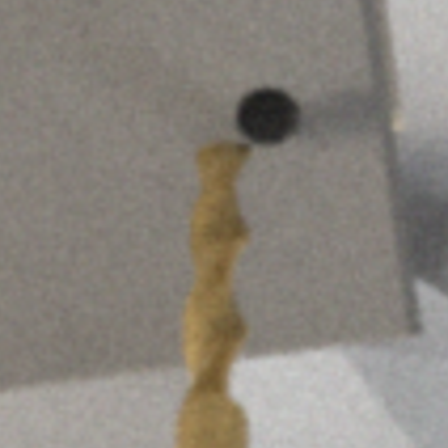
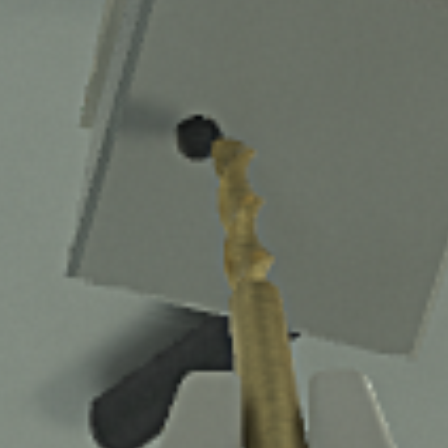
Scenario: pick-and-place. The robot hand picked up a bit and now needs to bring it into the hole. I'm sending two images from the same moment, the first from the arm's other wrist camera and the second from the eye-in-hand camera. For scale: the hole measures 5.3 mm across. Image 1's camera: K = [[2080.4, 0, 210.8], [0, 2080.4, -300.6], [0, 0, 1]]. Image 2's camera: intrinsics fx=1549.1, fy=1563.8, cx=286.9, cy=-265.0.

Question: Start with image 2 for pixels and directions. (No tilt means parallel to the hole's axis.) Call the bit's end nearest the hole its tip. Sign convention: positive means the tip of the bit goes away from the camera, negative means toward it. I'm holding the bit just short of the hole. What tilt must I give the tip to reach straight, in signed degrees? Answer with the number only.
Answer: -3
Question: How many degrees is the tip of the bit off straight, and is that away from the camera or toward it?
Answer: 3°, away from the camera
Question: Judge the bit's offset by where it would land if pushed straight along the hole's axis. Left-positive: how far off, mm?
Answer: -3.9 mm
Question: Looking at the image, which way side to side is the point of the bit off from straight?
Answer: Left
